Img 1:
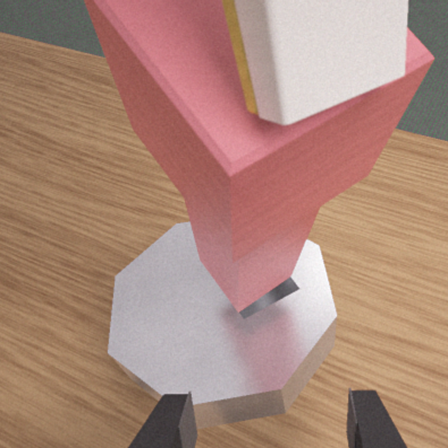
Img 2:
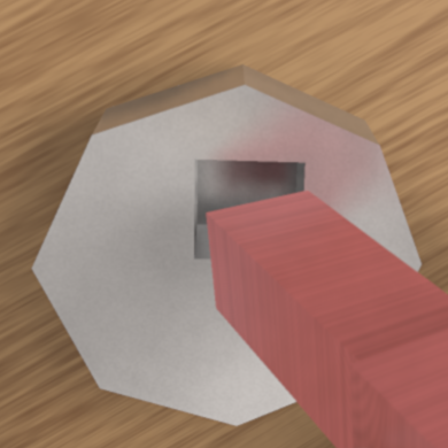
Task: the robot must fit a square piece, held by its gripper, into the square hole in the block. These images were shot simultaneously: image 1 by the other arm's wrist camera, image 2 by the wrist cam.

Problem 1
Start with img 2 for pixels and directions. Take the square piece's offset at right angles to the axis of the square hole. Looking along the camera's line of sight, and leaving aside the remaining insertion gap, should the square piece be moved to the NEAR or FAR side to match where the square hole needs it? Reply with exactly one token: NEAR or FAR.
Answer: NEAR

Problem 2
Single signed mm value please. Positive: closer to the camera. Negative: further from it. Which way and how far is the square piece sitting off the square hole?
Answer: -4.6

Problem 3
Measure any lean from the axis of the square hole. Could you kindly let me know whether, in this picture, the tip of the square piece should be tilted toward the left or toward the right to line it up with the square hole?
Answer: The tip should be tilted toward the right.

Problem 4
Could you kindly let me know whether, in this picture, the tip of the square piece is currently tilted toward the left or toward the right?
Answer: The tip is tilted toward the left.

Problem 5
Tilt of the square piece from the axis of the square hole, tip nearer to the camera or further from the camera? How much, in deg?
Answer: nearer, 4 degrees

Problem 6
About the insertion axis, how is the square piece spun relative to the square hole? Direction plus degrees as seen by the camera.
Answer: CCW 6°

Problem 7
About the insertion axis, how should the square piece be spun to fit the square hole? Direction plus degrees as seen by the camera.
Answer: CW 6°
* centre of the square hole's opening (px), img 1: [256, 281]
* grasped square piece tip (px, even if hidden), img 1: [246, 268]
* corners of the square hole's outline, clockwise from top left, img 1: [214, 274], [268, 247], [300, 288], [243, 319]
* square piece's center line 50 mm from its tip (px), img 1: [249, 218]
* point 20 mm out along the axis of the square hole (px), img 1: [251, 253]
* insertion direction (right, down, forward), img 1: [0.02, 0.58, 0.82]
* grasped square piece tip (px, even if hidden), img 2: [260, 246]
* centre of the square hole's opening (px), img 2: [249, 210]
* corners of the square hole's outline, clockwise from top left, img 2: [194, 159], [305, 162], [301, 258], [194, 258]
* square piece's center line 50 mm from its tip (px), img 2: [353, 333]
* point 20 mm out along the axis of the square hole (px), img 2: [251, 237]
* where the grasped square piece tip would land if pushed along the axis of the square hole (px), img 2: [258, 225]
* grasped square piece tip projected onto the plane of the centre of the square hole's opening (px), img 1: [250, 289]

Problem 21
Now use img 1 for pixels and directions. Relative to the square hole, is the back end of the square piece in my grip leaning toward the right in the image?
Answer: Yes

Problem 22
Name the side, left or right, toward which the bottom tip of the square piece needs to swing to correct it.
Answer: right

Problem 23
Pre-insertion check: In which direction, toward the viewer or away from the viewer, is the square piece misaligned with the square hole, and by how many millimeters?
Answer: Toward the viewer, 3.8 mm

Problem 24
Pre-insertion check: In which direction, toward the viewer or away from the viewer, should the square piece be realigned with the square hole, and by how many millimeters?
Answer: Away from the viewer, 3.8 mm
